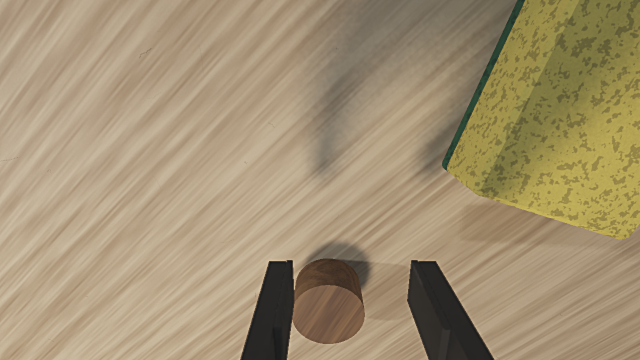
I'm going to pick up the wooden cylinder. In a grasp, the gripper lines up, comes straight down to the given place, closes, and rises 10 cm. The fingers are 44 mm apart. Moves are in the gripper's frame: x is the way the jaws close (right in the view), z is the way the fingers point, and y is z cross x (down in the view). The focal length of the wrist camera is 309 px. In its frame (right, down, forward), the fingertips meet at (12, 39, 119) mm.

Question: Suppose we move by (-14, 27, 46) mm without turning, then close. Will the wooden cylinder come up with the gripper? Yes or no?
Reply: No

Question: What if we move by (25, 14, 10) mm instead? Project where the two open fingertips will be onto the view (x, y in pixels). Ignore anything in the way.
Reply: (355, 293) and (458, 293)

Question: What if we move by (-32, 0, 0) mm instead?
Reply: (211, 280) and (325, 280)
